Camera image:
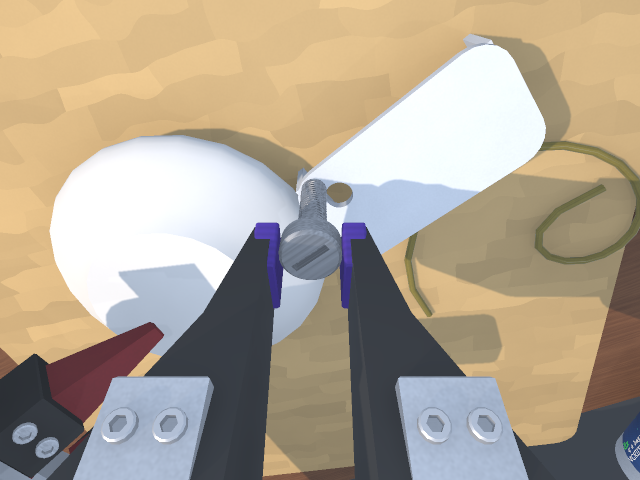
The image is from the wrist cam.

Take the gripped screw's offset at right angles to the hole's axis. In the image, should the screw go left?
No
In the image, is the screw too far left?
Yes
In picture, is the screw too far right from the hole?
No
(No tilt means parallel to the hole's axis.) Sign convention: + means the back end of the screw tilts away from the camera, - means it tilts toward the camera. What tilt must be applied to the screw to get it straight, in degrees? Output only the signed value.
-2
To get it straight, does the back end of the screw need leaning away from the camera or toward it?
Toward the camera
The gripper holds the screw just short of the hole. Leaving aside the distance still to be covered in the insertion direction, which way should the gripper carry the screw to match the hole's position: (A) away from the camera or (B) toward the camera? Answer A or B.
A
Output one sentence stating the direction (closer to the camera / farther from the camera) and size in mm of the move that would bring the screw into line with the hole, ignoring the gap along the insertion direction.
Move it 3 mm farther from the camera.
